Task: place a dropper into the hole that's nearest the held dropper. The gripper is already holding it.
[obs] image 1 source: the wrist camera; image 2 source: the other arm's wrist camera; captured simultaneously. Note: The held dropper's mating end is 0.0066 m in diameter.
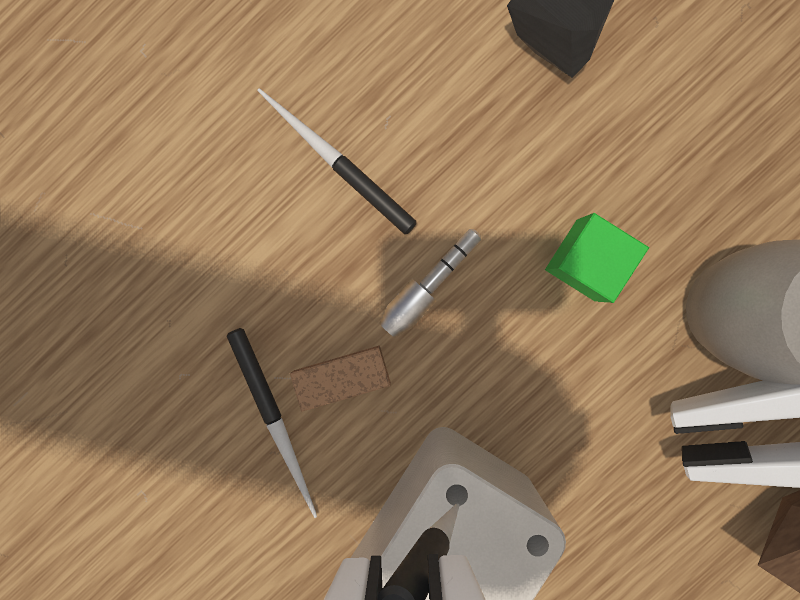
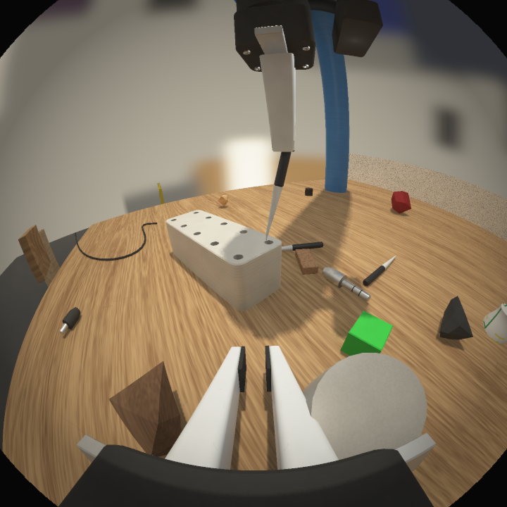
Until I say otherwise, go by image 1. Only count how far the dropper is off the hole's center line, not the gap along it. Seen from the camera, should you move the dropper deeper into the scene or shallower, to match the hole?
Shallower
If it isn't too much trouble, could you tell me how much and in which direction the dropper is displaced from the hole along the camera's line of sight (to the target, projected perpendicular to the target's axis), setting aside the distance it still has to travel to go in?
2 mm away from the camera
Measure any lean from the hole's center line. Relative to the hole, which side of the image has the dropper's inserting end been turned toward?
Right
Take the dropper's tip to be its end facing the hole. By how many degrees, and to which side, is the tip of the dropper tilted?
10° to the right
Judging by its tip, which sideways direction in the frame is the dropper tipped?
Right
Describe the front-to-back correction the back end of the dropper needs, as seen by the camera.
Leaning away from the camera
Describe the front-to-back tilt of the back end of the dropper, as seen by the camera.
Leaning toward the camera
